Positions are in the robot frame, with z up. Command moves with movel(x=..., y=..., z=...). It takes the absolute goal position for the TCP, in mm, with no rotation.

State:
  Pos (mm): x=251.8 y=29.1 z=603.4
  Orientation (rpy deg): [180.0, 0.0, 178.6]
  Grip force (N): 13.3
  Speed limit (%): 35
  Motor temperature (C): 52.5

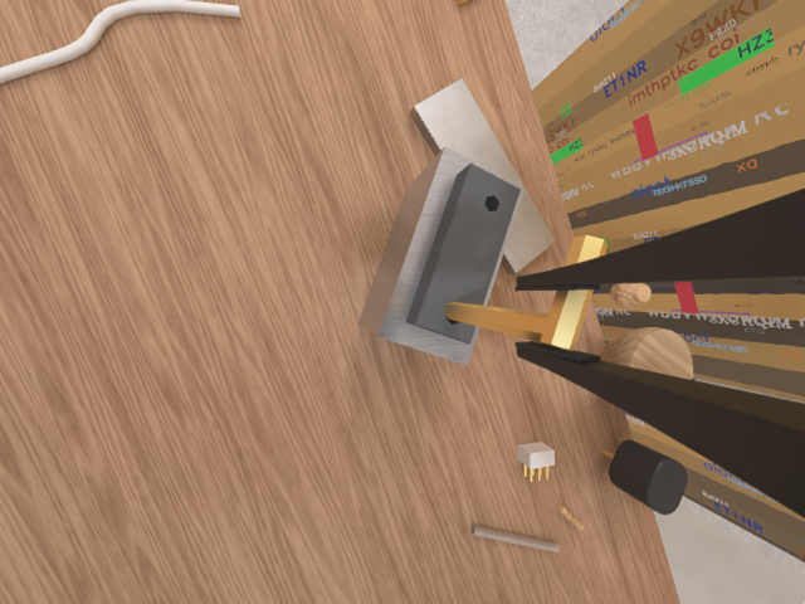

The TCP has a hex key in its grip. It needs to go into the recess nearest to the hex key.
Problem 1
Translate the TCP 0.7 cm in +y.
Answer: movel(x=251.8, y=36.1, z=603.4)

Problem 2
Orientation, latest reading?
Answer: [180.0, 0.0, 178.6]
